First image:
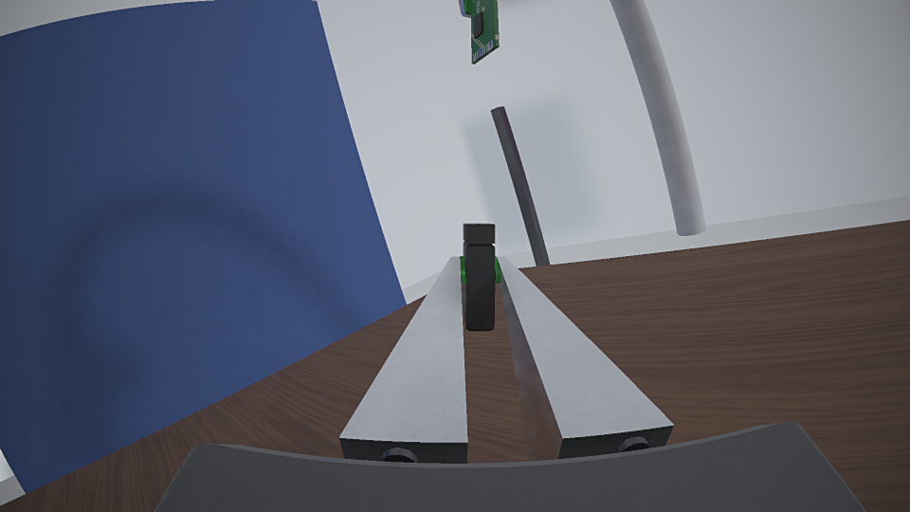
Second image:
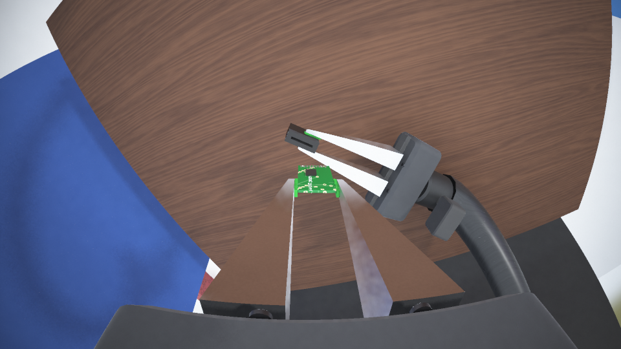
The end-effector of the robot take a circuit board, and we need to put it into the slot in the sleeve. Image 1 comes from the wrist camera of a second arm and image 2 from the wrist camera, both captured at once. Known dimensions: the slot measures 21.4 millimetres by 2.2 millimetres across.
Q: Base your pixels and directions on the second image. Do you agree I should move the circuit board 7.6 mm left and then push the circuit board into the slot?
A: Not yet. Roll the circuit board 23 degrees clockwise, as seen from its back end. Then make that move, and push it straight in.

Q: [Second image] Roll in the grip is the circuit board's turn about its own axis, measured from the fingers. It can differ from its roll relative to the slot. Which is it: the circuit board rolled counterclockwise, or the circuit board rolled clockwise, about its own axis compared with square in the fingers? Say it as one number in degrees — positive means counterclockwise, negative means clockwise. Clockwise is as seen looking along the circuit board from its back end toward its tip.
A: 0

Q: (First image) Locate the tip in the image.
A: [484, 56]

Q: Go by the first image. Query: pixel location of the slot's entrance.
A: [477, 223]

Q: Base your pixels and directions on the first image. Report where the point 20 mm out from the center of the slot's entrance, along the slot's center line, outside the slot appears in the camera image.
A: [477, 173]

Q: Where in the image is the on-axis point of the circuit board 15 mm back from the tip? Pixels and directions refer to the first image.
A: [483, 23]

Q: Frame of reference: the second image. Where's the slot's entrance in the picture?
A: [302, 142]

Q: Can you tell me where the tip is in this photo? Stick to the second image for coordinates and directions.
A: [313, 166]

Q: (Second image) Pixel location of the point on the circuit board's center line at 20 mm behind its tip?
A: [315, 177]

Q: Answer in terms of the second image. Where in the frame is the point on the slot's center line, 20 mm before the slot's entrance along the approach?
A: [302, 147]

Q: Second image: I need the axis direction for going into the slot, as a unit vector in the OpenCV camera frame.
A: [-0.03, -0.35, 0.94]

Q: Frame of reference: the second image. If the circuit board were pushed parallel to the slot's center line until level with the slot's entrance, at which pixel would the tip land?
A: [310, 142]

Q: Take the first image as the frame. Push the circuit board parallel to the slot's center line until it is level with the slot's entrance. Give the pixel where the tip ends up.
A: [486, 223]
